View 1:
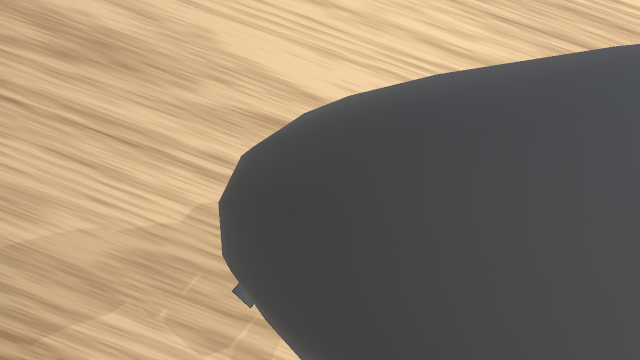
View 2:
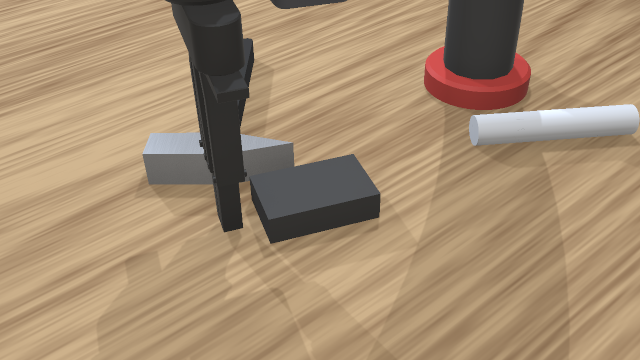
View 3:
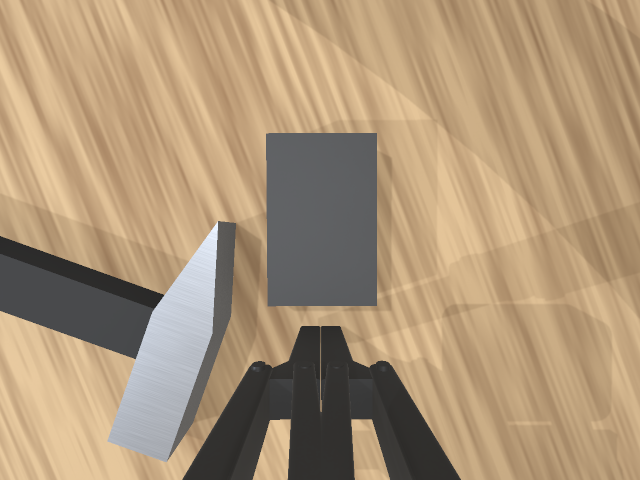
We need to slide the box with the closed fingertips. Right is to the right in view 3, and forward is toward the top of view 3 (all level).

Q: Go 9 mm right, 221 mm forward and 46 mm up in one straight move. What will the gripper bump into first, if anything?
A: The box
